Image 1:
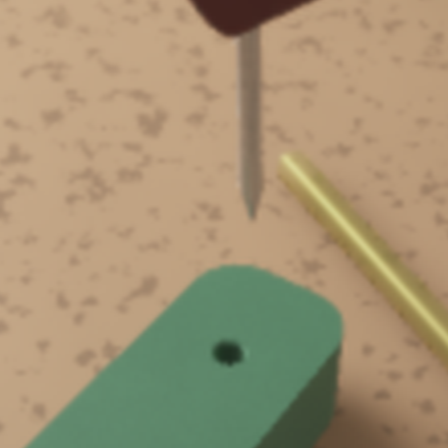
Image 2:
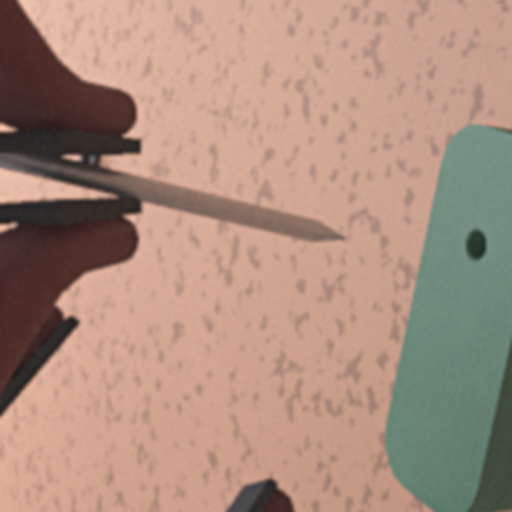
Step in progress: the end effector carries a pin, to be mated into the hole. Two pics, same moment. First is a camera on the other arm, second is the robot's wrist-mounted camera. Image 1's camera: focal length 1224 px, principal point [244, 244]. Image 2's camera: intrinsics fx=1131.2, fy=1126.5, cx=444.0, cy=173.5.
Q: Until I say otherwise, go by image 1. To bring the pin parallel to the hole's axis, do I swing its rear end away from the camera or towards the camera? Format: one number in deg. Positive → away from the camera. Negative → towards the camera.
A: -11

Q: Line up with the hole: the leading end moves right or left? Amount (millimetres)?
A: Left, 2 mm

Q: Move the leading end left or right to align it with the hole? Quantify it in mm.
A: Left, 2 mm

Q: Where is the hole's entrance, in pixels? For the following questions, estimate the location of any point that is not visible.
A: [229, 352]

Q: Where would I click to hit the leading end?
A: [252, 222]

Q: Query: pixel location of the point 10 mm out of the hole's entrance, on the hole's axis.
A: [231, 302]

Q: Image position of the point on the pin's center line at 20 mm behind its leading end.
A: [249, 78]

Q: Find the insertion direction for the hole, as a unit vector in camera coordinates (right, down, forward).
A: [-0.03, 0.75, 0.66]

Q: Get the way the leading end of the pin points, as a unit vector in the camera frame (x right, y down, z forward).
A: [0.02, 0.86, 0.50]

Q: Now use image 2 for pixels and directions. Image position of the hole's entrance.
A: [476, 245]

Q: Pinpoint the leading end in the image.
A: [345, 238]

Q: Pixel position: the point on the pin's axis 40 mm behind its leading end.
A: [53, 167]

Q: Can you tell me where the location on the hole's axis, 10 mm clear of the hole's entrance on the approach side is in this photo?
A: [423, 242]

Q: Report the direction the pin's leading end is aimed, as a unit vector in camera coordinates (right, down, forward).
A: [0.83, 0.24, 0.50]

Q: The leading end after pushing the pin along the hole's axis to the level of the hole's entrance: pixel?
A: [486, 246]

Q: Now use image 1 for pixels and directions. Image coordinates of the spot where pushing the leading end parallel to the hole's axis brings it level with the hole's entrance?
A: [246, 357]
